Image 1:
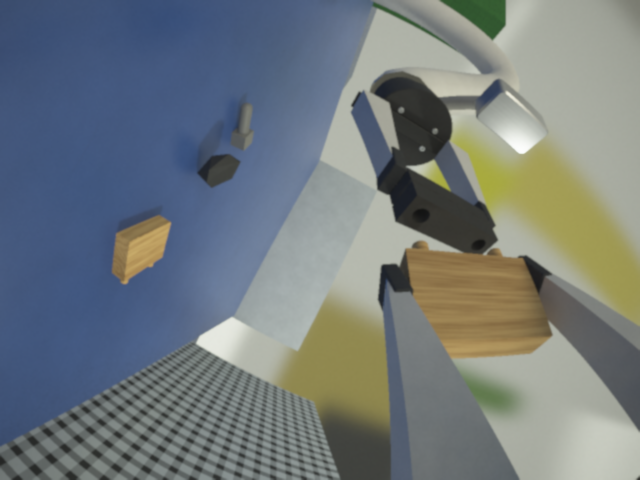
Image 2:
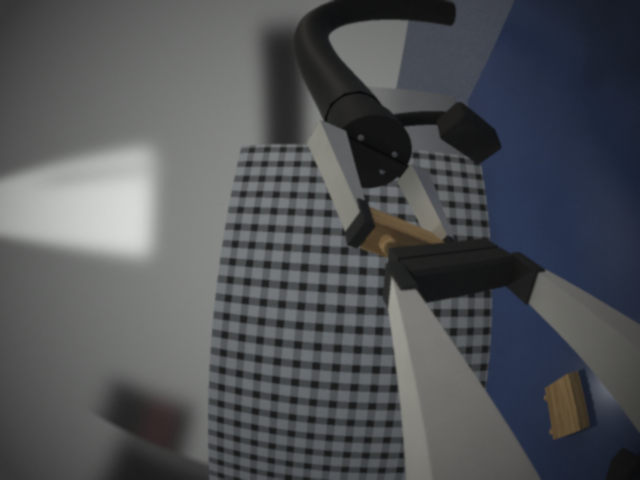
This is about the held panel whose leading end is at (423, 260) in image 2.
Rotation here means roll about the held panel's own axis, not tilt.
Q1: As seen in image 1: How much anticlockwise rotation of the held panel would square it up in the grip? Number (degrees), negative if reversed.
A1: 1.0

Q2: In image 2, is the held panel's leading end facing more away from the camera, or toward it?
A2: toward

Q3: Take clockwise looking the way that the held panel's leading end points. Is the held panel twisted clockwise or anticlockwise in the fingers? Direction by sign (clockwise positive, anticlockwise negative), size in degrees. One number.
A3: 1.0

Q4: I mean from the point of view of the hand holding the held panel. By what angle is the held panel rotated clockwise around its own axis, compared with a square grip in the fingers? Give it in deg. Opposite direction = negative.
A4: 1.0
